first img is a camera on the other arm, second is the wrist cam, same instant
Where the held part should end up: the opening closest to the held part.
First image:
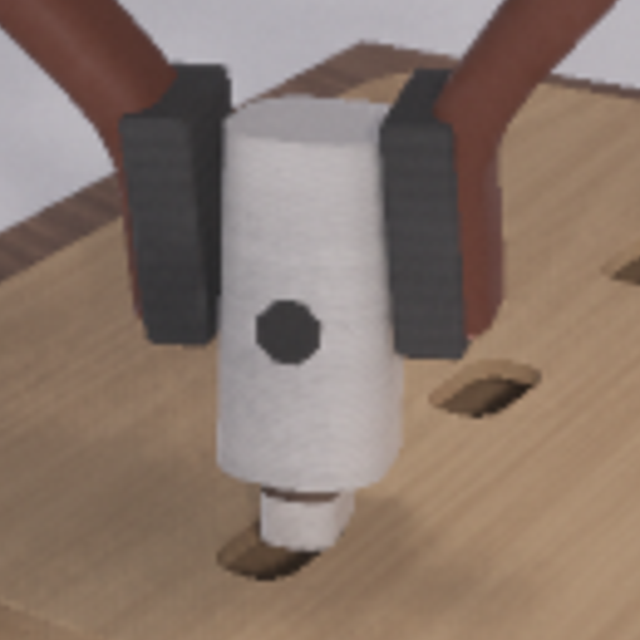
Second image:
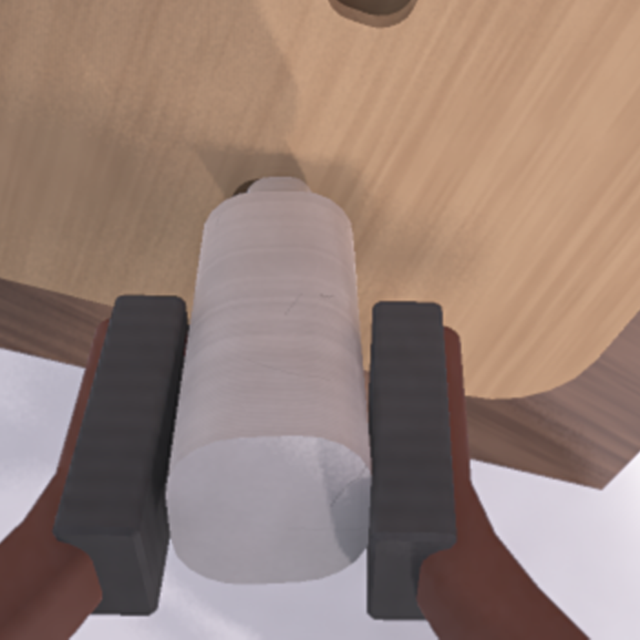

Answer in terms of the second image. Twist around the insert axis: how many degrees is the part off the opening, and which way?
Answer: 21°, counterclockwise

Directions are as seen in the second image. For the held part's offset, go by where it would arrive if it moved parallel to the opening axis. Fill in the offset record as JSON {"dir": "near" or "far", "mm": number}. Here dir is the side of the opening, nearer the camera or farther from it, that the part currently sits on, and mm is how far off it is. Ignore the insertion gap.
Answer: {"dir": "near", "mm": 2}

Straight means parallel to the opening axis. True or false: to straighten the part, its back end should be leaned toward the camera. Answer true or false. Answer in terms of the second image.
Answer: false

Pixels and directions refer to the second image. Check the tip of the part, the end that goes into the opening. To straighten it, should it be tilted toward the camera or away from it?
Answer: Toward the camera

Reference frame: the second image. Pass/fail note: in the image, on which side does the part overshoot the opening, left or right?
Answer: Right

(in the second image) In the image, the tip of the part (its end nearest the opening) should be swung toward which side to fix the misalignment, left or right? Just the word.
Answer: right

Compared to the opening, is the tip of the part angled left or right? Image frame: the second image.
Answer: Left.
